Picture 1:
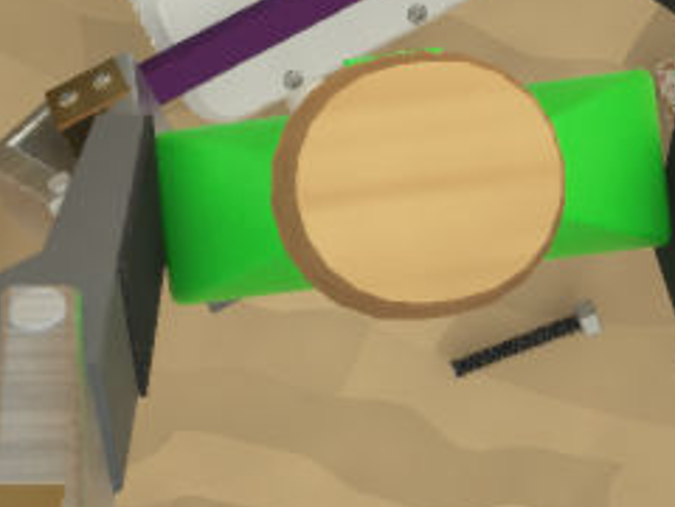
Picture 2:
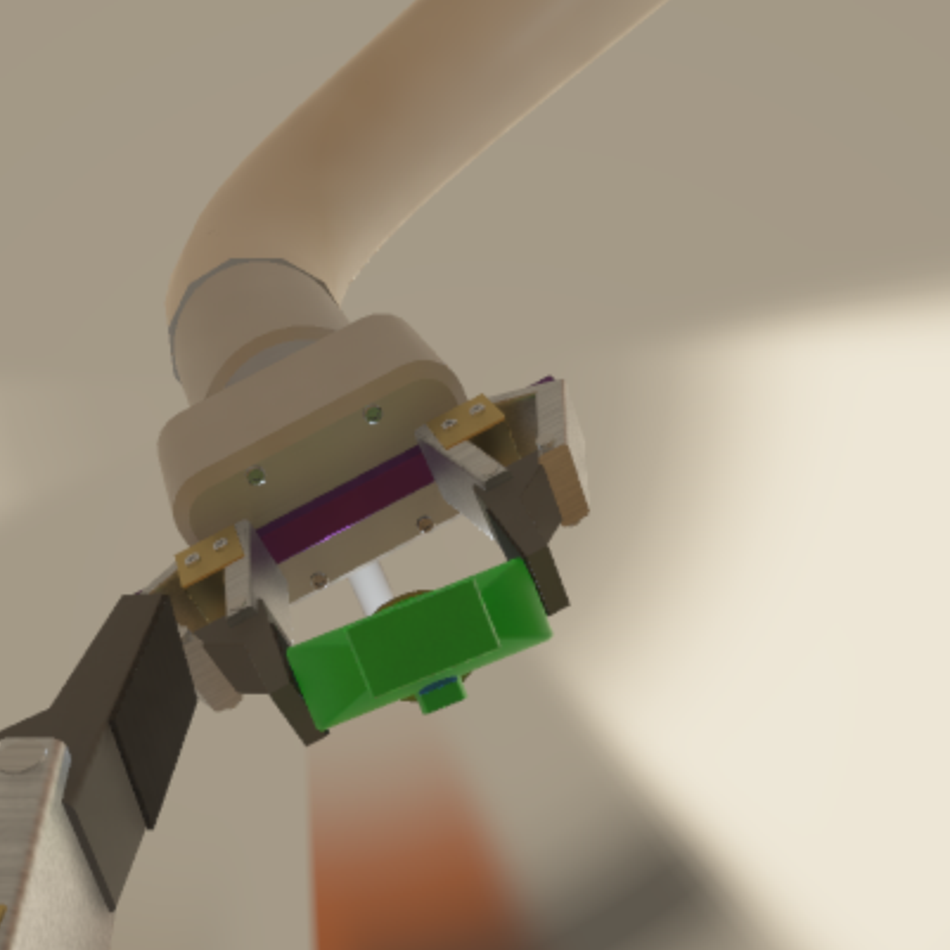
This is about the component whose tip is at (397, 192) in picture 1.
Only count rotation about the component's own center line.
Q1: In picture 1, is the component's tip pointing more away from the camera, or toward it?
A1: Away

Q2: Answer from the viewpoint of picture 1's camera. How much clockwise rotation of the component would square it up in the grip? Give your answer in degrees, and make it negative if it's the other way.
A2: +7

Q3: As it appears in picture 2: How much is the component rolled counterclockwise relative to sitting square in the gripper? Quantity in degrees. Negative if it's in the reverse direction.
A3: -7
